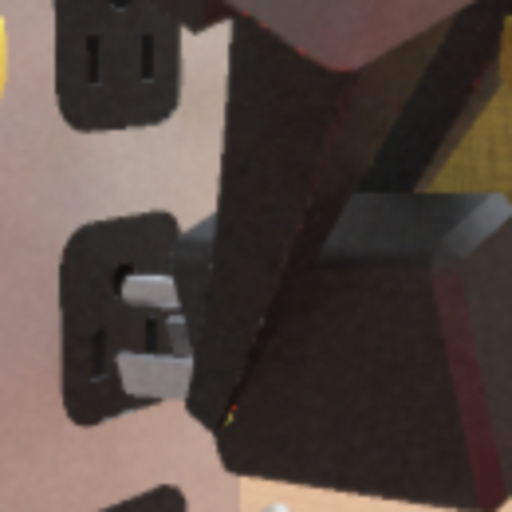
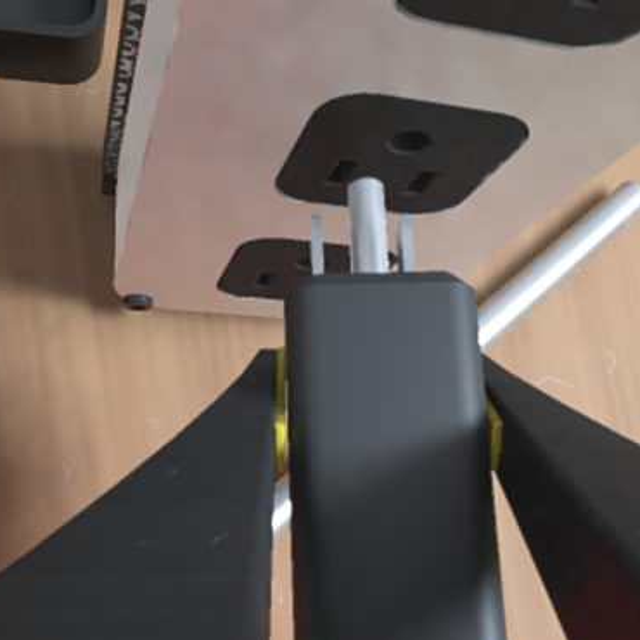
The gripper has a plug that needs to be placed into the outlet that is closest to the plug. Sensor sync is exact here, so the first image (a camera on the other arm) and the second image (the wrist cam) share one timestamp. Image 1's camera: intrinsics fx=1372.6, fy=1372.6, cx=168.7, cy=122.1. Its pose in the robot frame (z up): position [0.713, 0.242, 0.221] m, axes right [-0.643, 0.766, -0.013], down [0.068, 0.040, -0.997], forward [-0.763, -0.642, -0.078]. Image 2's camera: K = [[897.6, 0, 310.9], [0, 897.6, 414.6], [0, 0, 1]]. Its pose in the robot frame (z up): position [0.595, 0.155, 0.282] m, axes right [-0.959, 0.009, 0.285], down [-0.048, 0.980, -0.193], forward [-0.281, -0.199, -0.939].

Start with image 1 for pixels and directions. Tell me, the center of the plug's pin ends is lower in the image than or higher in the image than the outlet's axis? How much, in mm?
Lower, 1.0 mm
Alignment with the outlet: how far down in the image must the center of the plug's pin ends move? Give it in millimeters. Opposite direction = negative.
-1.0
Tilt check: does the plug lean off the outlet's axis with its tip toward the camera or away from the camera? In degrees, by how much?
Away, 1°
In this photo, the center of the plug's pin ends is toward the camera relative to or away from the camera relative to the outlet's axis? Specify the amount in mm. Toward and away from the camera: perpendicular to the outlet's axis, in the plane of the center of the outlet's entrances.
Toward, 5.2 mm
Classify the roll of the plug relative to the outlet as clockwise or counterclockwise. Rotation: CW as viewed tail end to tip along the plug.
Counterclockwise
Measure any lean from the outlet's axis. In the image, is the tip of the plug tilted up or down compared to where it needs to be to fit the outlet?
down
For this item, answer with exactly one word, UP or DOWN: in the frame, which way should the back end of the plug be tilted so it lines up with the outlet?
DOWN
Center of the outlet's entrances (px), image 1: (126, 315)
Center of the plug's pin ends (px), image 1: (139, 324)
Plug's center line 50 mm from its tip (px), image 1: (420, 346)
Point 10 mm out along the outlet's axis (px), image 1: (172, 324)
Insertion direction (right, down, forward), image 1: [-0.77, -0.04, 0.64]
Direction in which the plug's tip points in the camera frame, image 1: [-0.77, 0.04, 0.64]
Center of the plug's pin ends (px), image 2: (361, 206)
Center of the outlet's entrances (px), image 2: (394, 163)
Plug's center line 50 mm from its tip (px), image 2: (382, 568)
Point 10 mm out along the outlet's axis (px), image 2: (396, 228)
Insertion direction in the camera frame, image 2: [-0.01, -0.98, 0.20]
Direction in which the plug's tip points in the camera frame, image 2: [-0.04, -0.96, 0.27]
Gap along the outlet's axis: 7.5 mm
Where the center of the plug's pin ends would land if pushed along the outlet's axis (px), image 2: (360, 156)
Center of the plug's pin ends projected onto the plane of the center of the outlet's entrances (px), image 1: (103, 318)
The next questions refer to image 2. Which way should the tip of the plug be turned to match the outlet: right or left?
Right
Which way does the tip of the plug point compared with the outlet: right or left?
Left
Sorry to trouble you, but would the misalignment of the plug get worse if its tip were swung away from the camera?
Yes
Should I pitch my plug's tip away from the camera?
No.
